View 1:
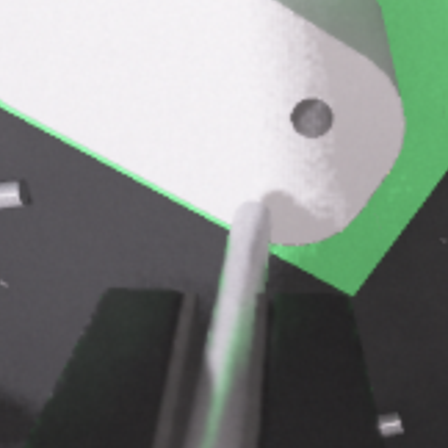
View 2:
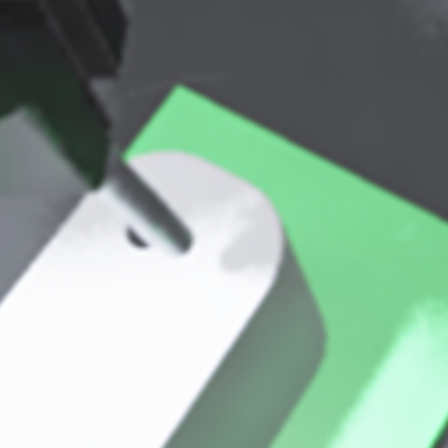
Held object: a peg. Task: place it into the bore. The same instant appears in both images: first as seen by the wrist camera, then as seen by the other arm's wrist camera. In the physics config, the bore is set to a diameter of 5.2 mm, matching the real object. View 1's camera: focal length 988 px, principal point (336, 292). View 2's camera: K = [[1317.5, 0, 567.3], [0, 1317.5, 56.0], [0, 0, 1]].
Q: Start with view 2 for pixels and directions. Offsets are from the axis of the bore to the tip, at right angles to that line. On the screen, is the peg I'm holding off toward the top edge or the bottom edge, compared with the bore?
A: bottom
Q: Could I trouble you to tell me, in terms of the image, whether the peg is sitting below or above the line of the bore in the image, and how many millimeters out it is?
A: Below, 6.2 mm
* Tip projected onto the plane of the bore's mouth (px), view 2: (200, 277)
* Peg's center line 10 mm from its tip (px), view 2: (144, 209)
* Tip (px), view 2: (177, 242)
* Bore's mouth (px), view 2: (145, 231)
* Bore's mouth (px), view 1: (311, 118)
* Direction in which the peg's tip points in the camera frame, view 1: [-0.02, -0.40, 0.92]
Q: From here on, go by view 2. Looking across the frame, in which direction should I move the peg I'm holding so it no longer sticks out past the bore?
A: To the left.
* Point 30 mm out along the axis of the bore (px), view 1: (311, 233)
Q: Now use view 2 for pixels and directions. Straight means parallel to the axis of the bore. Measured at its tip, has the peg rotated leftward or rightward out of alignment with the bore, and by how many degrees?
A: Rightward, 7.5°
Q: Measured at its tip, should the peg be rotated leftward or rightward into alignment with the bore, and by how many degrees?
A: Leftward, 7.5°
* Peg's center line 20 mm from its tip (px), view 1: (241, 288)
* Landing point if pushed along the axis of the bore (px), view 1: (257, 175)
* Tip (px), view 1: (252, 219)
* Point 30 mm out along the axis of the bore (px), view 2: (73, 127)
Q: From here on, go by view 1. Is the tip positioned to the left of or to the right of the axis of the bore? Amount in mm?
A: Left, 6.1 mm
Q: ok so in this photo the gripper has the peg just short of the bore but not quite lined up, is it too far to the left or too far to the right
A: too far to the left
